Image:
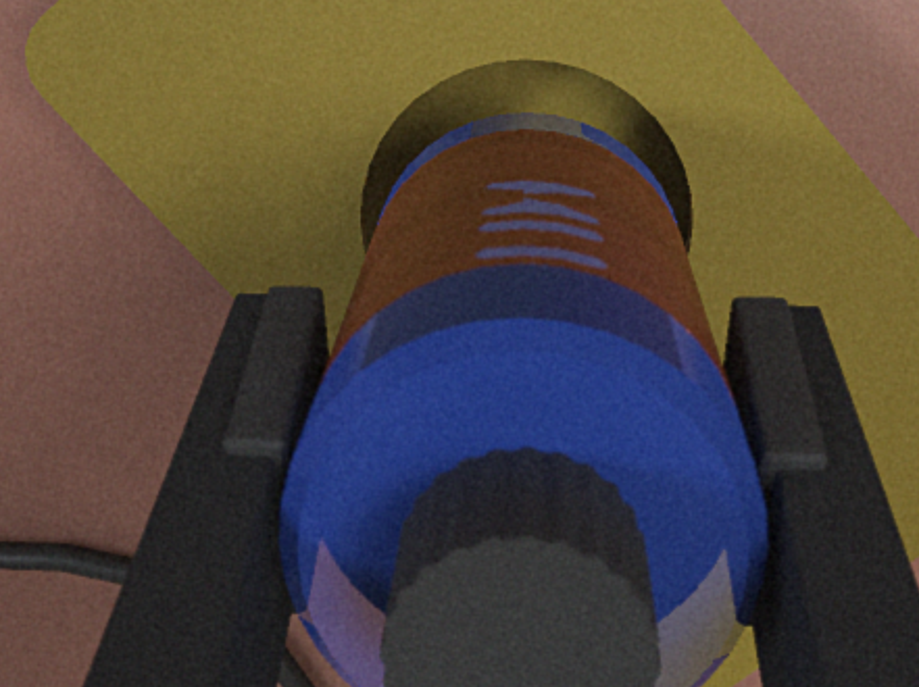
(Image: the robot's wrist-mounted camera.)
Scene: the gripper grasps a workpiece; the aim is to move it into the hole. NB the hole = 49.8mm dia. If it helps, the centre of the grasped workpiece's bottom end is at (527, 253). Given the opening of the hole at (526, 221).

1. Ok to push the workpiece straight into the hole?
Yes. It's lined up and straight, so guide it straight in.
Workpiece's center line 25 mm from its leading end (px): (525, 335)
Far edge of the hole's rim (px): (523, 374)
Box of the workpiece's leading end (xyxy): [391, 122, 664, 379]
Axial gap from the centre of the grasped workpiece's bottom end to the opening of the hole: 9.5 mm
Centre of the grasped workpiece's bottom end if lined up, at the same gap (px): (525, 245)
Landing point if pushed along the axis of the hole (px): (527, 229)
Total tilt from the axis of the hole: 0°
